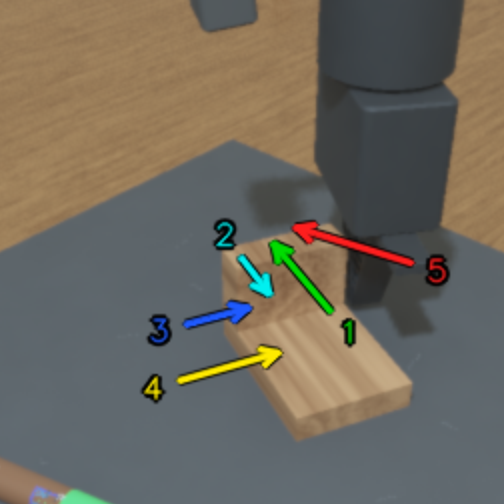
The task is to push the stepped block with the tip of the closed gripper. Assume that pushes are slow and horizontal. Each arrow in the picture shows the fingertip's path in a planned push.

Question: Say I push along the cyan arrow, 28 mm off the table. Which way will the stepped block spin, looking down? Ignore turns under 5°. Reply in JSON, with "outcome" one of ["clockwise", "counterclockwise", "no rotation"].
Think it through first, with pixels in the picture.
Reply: The push goes from [241, 258] to [269, 293].
In the picture, it goes mostly down.
The center of mass is at [302, 327]. Projected to the push's height, it's at [303, 309].
The push's line passes left of the center of mass.
Pushing down, left of the center of mass, turns it counterclockwise.
Answer: {"outcome": "counterclockwise"}
